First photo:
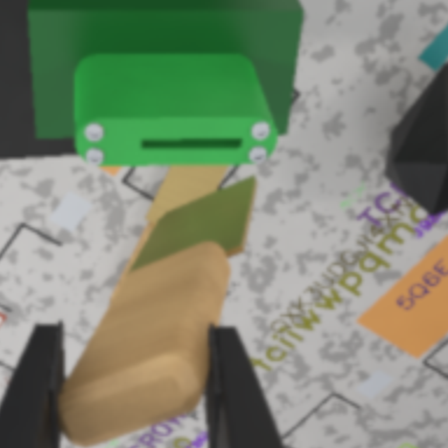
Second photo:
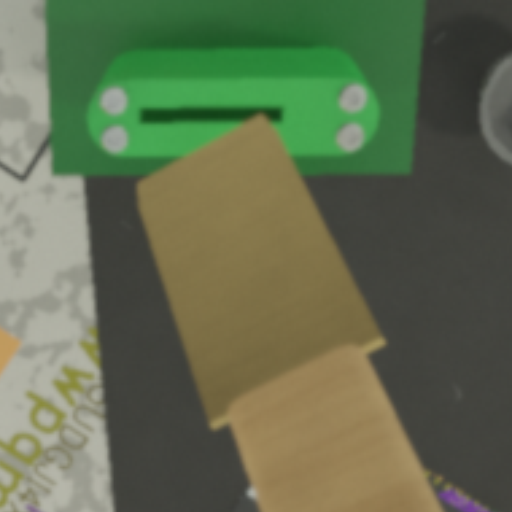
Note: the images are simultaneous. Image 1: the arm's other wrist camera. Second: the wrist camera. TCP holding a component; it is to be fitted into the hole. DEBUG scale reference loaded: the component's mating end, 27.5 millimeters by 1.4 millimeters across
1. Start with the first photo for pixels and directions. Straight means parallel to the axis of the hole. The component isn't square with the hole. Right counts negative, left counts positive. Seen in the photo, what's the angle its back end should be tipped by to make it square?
-8°
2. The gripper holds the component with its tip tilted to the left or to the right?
The tip is tilted to the right.
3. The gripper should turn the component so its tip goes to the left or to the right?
So the tip goes to the left.
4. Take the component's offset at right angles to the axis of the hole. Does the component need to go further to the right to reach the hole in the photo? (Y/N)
N
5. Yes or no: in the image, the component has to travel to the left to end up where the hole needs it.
Yes
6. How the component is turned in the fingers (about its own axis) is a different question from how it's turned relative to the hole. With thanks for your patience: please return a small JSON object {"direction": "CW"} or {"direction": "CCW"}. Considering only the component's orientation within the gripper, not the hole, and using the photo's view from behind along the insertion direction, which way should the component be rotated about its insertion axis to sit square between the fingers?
{"direction": "CW"}
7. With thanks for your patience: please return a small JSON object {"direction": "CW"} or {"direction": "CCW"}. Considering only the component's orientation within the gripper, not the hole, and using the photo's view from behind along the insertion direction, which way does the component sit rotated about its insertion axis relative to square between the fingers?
{"direction": "CCW"}
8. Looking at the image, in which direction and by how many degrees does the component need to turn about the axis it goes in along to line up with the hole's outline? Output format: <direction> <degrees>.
clockwise 27
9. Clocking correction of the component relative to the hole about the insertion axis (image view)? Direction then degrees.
CW 27 deg
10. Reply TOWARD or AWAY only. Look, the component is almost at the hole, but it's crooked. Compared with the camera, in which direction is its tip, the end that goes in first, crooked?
AWAY
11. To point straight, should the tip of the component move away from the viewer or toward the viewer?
toward
